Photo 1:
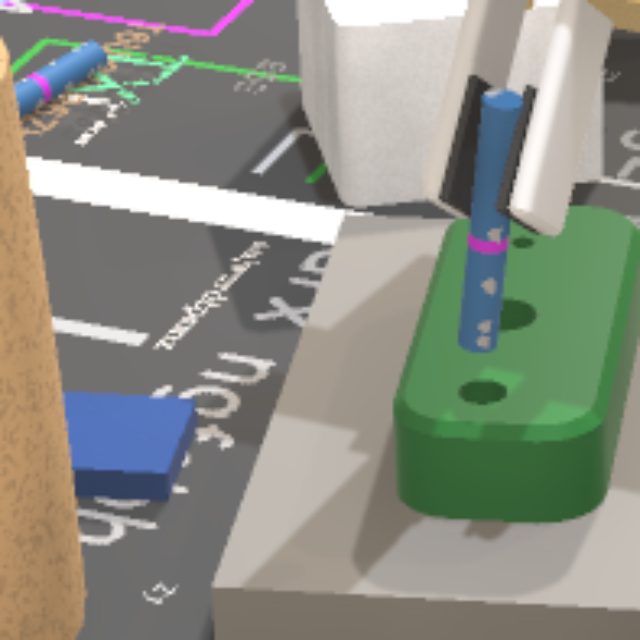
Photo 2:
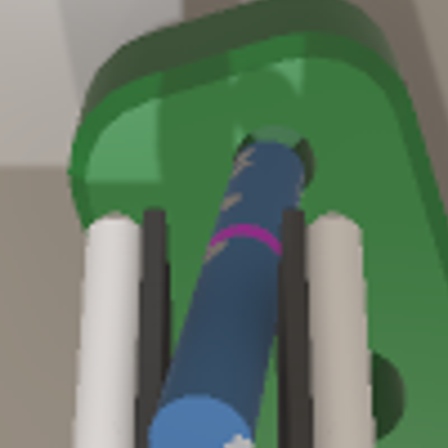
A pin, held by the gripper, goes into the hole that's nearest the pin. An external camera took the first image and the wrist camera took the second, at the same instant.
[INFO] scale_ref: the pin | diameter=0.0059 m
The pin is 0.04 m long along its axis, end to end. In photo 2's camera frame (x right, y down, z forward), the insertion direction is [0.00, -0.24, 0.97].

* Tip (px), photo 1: (477, 342)
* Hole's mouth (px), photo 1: (482, 392)
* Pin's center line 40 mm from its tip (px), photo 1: (503, 101)
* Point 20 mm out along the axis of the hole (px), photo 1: (480, 272)
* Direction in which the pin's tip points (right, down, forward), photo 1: [-0.11, 0.83, 0.55]
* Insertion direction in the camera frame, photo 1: [0.00, 0.86, 0.50]
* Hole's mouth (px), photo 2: (274, 164)
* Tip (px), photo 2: (268, 174)
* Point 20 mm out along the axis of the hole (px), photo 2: (282, 262)
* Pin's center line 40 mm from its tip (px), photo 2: (201, 439)
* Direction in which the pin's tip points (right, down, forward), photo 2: [0.12, -0.23, 0.96]
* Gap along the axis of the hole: 10.2 mm
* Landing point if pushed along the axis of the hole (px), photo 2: (265, 130)
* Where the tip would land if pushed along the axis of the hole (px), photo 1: (478, 402)
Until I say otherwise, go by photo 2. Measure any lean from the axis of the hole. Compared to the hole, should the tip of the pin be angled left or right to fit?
Left.
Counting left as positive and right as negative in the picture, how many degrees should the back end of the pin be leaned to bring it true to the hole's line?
-7°
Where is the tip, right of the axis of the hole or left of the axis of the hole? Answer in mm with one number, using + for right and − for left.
-0.6
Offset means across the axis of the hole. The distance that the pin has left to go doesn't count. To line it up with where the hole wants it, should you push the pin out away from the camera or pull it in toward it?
Push out
